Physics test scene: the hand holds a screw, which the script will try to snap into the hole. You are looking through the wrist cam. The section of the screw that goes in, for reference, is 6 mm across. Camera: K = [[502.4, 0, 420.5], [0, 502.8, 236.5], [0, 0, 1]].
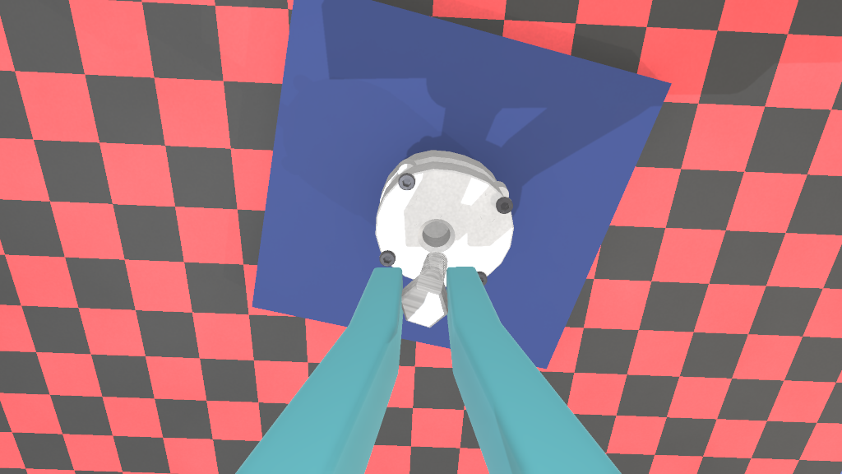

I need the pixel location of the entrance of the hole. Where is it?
(436, 236)
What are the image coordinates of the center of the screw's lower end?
(436, 260)
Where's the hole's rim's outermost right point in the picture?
(450, 235)
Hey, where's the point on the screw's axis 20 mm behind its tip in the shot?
(424, 300)
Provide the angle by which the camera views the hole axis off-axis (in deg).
24 degrees
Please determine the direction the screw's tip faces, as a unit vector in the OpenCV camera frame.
[0.16, -0.39, 0.91]
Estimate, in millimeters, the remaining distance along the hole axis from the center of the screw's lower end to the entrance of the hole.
9.3 mm
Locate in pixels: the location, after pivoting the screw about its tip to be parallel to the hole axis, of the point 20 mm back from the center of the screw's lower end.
(439, 302)
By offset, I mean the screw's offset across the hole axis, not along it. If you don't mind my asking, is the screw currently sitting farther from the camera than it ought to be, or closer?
farther
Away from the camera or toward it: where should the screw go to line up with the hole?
Toward it
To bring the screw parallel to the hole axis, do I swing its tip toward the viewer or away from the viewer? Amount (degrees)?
toward, 1 degree
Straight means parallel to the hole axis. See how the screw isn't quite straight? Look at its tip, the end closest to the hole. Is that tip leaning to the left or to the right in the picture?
Right
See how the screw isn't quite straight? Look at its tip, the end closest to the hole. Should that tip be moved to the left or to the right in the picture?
Left
